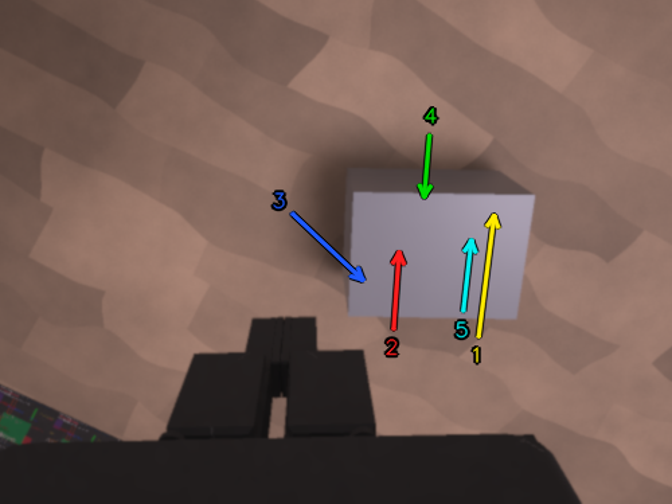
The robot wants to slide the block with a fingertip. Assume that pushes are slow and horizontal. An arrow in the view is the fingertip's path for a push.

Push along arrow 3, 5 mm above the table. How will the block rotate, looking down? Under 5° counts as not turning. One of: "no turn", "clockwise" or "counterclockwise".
counterclockwise
